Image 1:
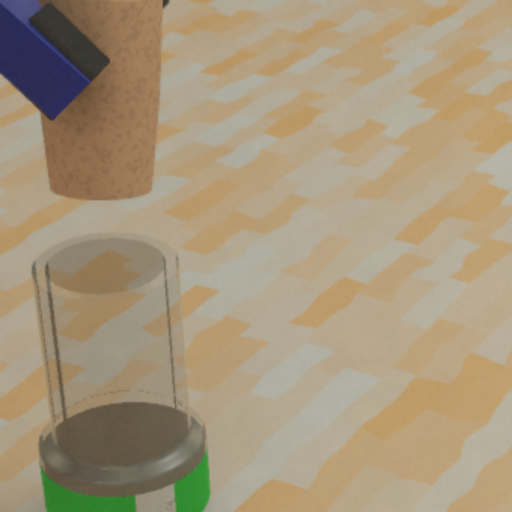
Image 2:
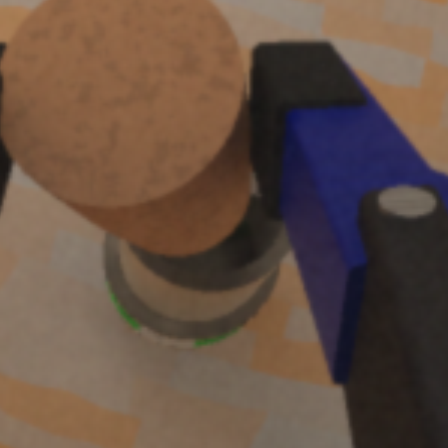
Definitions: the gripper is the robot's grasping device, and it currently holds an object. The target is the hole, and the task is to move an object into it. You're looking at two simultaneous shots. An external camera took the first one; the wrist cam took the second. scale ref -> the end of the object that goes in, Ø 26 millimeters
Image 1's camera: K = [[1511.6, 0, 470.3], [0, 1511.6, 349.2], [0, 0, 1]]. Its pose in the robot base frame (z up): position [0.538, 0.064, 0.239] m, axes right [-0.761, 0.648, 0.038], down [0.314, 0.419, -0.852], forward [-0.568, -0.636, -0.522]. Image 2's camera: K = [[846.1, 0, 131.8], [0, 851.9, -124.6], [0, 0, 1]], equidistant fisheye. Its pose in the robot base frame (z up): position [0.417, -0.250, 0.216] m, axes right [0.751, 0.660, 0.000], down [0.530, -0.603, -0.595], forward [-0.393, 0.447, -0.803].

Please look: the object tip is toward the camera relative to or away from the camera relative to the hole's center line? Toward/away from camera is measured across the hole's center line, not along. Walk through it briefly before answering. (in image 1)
Image 1: tip at (101, 188), hole at (105, 265)
Image 2: tip at (178, 185), hole at (211, 199)
Let g be the gap along the axis, d the offset away from image 1's camera, and s the offset to the right in image 1
s ≈ 0.7 mm
In image 1 it looks 17.1 mm out along the axis: 0.88 g + 0.47 d = 17.1
In image 2 it looks 0.5 mm out along the axis: 0.27 g - 0.65 d + 0.71 s = 0.5
Solving: g = 15.9 mm, d = 6.6 mm
Answer: away
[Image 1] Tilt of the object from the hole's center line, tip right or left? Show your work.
Tip at (101, 188)
30 mm back along its center line: (98, 52)
If it were straight, that would be at (88, 60)
The difference has a component of 10.6 px right
At about 4.79 px/mm, that's 10.6 / 4.79 = 2.2 mm
Its tail end leans asin(2.2 / 30) = 4° that way, so its tip points left
Answer: left
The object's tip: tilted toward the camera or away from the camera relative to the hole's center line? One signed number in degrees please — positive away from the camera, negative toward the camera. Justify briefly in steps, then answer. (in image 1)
If it were straight, the object would be seen about 65° from end-on
It's seen about 76° from end-on
Its tail end leans 76 - 65 = 11° away from the camera, so its tip points toward the camera
Answer: -11
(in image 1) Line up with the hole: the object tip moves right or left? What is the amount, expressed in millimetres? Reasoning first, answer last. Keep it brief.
Tip at (101, 188), hole at (105, 265)
Gap along the axis ≈ 15.9 mm
Pushed straight in, it lands at (107, 251)
Its miss has a component of 3.3 px right
Scale that way ≈ 4.53 px/mm
Offset = 3.3 / 4.53 = 0.7 mm
Answer: left, 0.7 mm
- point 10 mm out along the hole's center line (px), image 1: (101, 225)
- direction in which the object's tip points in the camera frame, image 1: [-0.06, 0.94, 0.34]
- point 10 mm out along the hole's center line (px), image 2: (216, 183)
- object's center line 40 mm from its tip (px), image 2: (121, 91)
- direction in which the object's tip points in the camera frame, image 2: [0.21, 0.58, 0.79]
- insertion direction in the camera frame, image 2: [0.00, 0.60, 0.80]
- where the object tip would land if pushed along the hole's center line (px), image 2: (173, 210)
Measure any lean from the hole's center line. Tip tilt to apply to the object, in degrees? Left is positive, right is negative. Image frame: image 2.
+12°
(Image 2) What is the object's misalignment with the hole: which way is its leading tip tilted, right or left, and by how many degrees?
Right, 12 degrees
